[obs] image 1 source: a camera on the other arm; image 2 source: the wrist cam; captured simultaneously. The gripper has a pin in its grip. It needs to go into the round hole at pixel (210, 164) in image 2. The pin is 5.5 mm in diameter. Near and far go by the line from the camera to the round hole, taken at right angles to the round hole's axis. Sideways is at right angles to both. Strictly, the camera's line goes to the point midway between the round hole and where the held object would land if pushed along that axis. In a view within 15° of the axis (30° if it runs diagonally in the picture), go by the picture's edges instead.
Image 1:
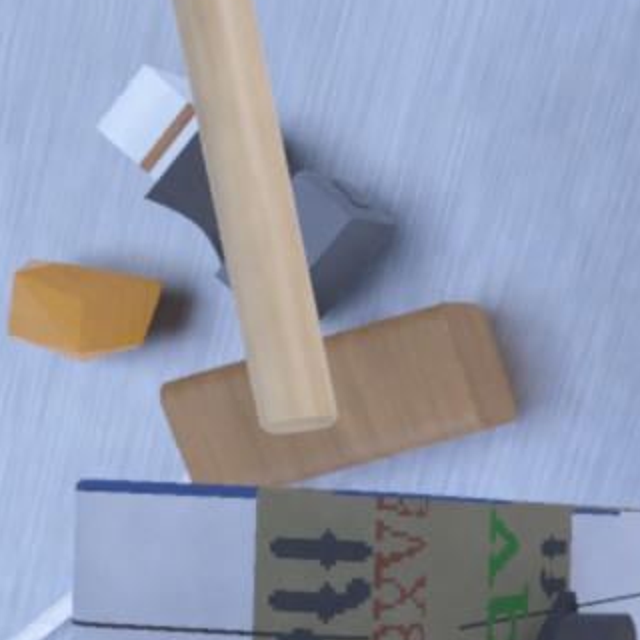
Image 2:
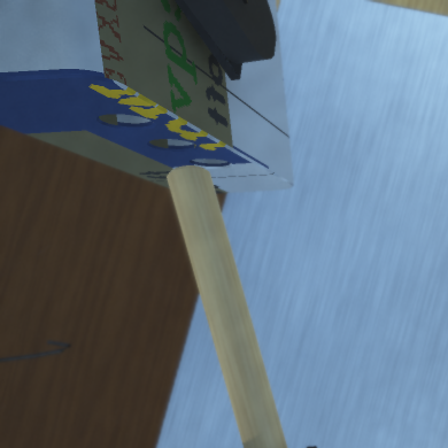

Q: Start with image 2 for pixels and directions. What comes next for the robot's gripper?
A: Tilt the pin's rear end 8° left and 9° farther from the camera, pivoting on its tip. Shift the pin 3.1 mm right and 15.4 mm farther from the camera. Then guide it straight in.
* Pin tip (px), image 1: (301, 428)
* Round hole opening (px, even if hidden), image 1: (436, 499)
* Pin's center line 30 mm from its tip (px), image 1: (220, 35)
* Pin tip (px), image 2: (187, 172)
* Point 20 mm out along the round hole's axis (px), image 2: (224, 290)
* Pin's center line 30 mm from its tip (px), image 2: (247, 382)
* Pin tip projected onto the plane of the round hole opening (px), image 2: (183, 135)
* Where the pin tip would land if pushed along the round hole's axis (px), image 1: (299, 491)
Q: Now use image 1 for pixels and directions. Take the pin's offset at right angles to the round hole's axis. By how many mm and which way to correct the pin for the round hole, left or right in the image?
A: 10.6 mm right
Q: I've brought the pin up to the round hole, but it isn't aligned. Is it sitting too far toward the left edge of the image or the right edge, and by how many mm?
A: The left edge, 10.6 mm
